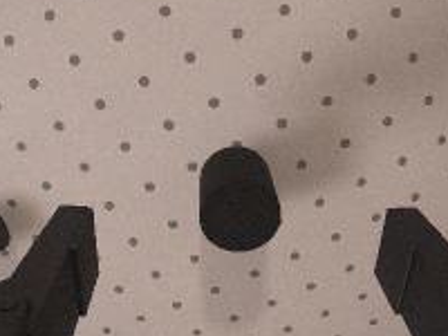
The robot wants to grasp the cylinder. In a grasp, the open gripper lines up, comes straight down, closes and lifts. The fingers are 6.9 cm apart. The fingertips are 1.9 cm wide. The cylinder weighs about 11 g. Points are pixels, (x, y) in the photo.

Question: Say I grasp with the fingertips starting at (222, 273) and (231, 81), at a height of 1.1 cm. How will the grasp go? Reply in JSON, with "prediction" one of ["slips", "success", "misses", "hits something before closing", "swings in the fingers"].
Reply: {"prediction": "success"}
